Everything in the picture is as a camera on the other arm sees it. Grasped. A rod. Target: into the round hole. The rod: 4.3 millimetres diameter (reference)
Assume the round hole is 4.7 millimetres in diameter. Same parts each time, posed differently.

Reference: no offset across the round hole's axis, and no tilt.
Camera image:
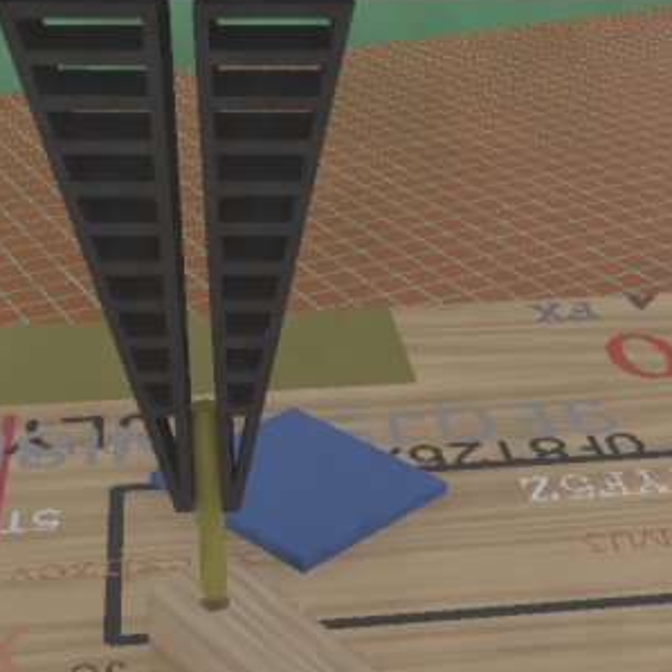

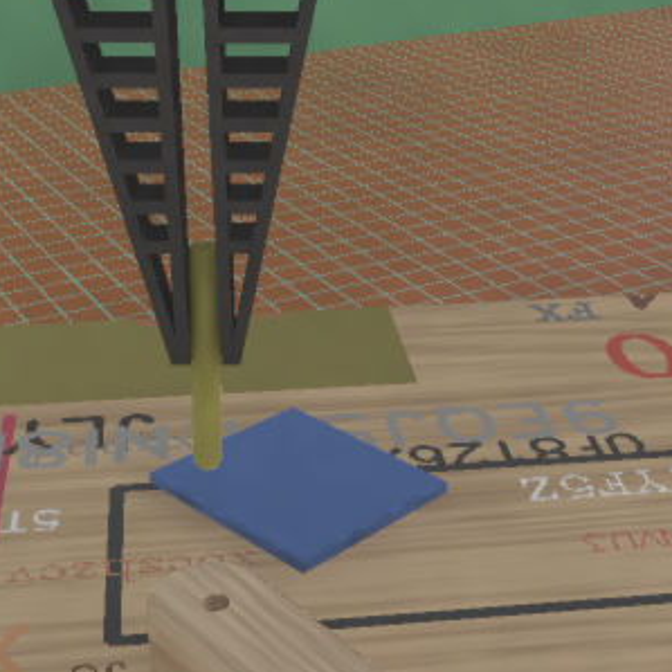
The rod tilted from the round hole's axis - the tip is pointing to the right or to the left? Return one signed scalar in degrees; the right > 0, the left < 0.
-2

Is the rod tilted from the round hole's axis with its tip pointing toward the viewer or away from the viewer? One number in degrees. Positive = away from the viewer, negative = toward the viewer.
-3

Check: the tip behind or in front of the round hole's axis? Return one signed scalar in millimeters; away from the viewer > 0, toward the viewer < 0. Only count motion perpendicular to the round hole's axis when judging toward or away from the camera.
0

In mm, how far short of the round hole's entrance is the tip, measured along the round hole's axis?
26 mm

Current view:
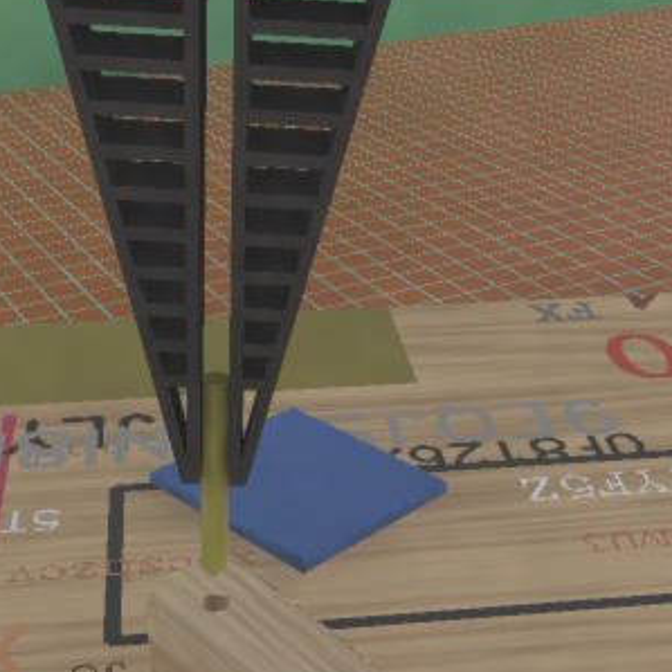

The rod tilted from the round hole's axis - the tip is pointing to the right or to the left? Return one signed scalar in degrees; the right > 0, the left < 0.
-3

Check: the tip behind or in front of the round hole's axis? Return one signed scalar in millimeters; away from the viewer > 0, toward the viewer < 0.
2

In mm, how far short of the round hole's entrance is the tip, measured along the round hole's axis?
5 mm

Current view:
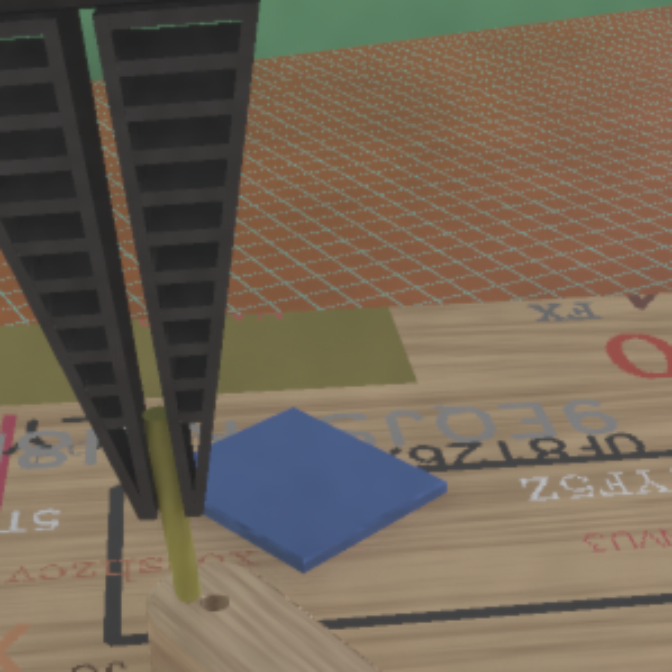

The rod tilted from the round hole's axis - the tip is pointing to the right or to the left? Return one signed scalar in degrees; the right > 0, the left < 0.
5

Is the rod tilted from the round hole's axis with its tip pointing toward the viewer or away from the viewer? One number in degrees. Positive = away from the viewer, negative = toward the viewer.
2

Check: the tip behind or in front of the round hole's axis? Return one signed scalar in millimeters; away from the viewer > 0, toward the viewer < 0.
0

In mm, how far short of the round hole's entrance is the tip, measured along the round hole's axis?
1 mm

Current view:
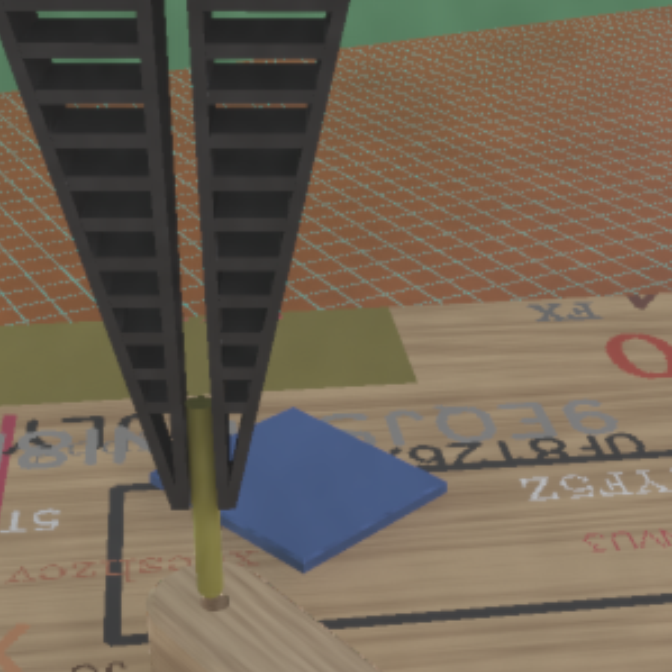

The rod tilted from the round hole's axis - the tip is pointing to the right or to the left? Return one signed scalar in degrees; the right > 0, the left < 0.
0

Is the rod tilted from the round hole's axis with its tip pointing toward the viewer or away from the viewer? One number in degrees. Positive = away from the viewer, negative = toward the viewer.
0

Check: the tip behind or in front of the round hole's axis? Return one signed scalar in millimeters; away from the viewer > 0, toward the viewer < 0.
-1

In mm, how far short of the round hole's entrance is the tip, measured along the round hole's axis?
2 mm

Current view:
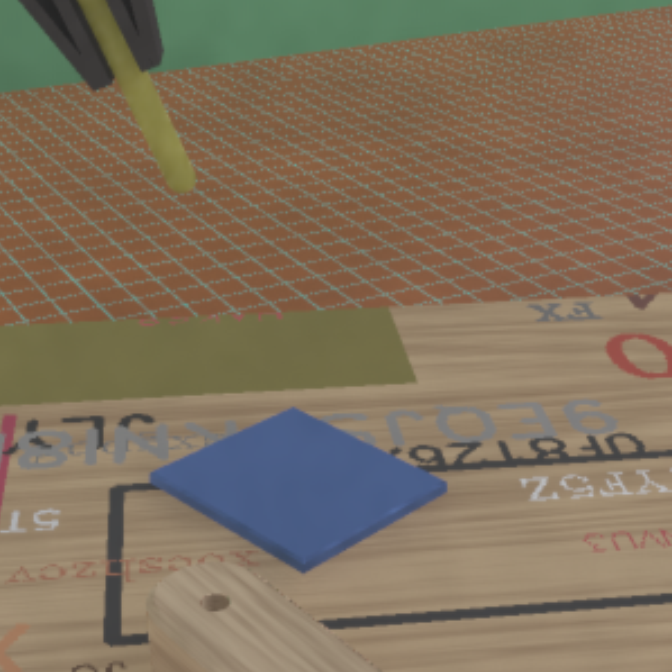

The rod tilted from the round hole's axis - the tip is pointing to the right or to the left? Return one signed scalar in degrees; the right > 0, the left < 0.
21

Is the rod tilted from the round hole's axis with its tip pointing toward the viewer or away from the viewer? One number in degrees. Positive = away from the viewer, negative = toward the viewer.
3

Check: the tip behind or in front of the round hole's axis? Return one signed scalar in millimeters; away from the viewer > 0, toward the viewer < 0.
8

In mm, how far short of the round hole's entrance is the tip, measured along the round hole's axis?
68 mm

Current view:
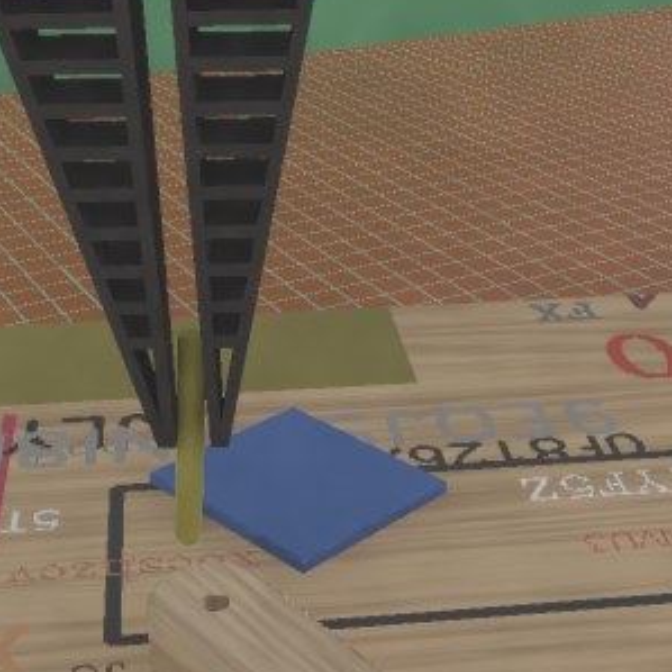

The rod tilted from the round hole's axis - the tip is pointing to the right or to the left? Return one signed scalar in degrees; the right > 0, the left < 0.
-5

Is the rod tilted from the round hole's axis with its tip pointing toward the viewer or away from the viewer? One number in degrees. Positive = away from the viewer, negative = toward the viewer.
-5

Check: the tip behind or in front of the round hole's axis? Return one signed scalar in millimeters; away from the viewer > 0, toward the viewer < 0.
1

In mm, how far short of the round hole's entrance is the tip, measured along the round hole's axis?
11 mm

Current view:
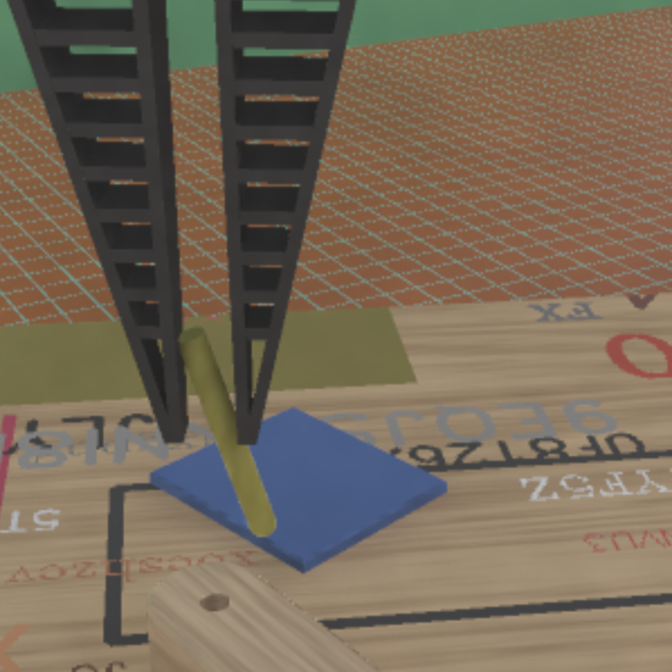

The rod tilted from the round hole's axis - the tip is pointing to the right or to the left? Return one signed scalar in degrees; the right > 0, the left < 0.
16

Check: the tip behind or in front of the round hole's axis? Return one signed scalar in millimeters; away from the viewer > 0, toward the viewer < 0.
-5

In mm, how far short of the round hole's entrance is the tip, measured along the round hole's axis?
16 mm
